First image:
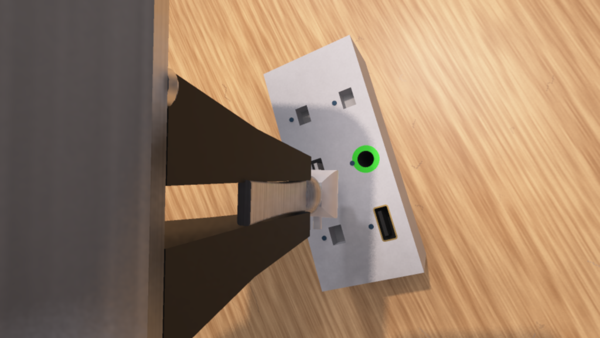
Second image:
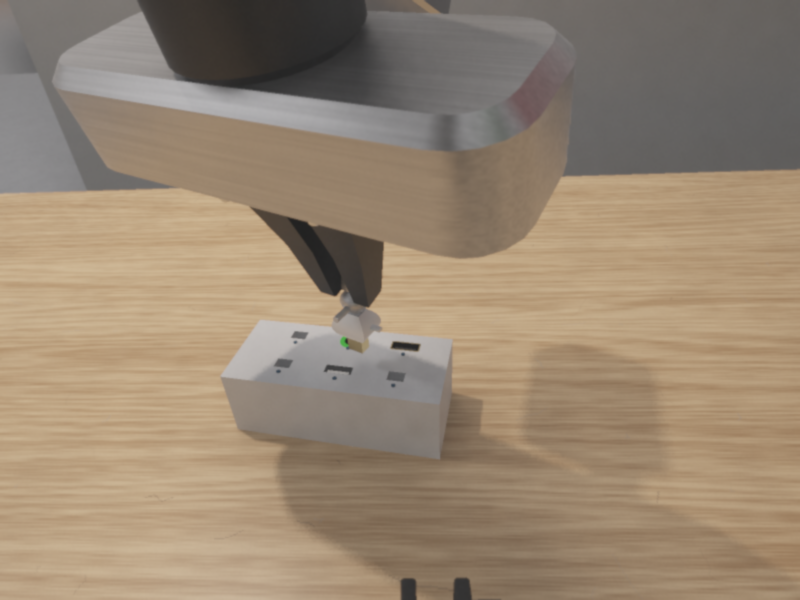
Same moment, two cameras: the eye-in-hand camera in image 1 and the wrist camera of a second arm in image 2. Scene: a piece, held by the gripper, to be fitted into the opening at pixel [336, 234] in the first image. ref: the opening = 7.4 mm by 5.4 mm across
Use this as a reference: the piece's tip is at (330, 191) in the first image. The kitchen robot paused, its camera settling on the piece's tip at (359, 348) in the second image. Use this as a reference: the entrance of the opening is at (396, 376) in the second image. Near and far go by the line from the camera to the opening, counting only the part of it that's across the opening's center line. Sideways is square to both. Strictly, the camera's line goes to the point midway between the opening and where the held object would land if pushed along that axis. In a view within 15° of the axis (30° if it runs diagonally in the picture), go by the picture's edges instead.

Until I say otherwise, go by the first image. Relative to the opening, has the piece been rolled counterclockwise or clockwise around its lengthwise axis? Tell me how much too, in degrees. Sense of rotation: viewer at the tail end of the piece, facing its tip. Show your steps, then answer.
Across its tip, its midline runs from (329, 201) to (330, 182)
Matched to the opening, that would run from (332, 201) to (327, 182)
So it's rolled about 18° clockwise
Final answer: clockwise, 18°
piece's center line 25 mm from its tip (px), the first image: (306, 194)
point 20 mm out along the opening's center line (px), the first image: (321, 243)
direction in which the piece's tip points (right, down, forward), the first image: [0.37, 0.03, 0.93]
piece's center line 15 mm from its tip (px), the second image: (356, 320)
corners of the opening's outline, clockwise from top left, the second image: (389, 371), (405, 373), (403, 382), (386, 379)
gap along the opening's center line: 9.4 mm
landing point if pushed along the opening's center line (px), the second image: (361, 364)
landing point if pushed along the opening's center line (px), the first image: (336, 191)
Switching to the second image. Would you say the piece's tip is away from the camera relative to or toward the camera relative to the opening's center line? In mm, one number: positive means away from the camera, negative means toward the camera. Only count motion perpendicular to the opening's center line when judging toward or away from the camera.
9.9
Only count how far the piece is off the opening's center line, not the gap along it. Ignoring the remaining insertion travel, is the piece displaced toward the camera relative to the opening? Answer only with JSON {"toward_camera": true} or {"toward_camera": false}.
{"toward_camera": false}
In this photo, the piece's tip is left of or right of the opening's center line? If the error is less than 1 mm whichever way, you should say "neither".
left
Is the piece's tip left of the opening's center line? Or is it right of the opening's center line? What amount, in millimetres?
left, 14.5 mm
